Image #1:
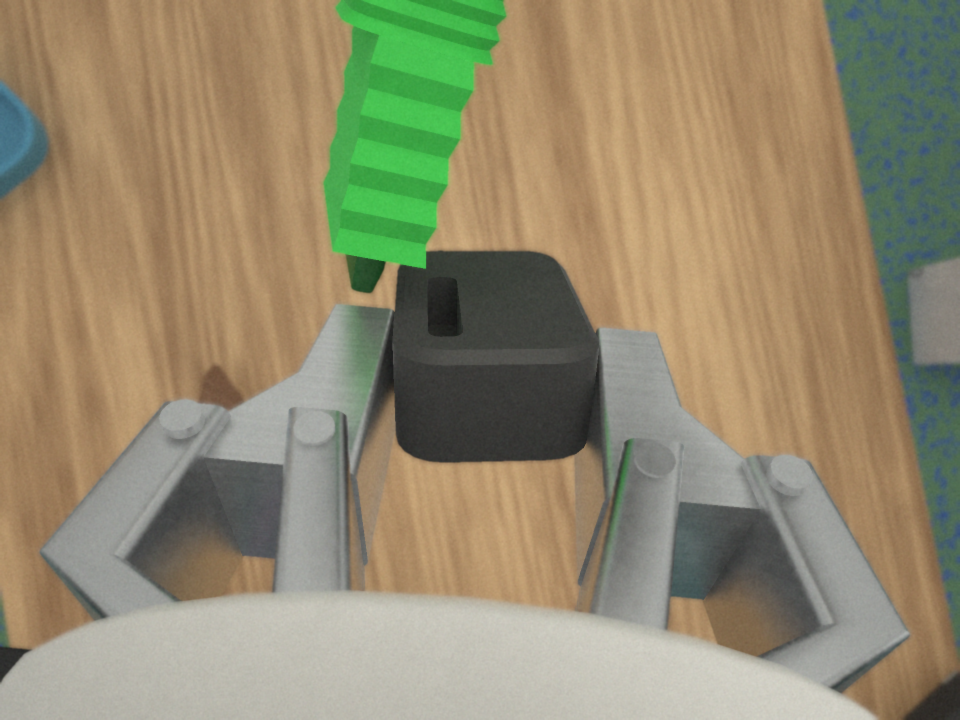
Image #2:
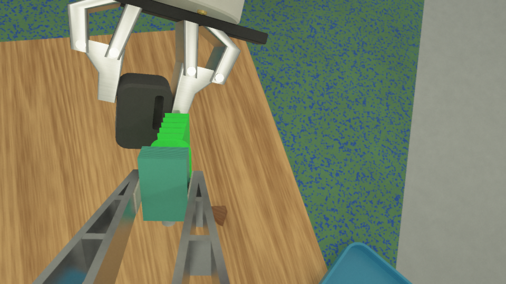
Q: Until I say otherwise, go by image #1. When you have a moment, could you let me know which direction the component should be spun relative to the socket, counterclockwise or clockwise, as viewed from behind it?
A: Clockwise
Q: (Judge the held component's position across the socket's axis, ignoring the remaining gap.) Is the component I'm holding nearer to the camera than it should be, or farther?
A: It's farther than it should be.
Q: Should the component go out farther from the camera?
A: No
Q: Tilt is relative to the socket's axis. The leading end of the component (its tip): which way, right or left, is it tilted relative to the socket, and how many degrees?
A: Left, 15°
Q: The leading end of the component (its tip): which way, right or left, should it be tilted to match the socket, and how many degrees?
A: Right, 15°
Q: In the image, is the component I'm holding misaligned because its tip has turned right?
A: No
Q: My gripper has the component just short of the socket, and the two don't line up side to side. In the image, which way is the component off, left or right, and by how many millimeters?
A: Left, 12 mm
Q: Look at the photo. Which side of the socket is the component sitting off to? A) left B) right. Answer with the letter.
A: A
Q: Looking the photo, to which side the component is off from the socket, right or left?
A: Left
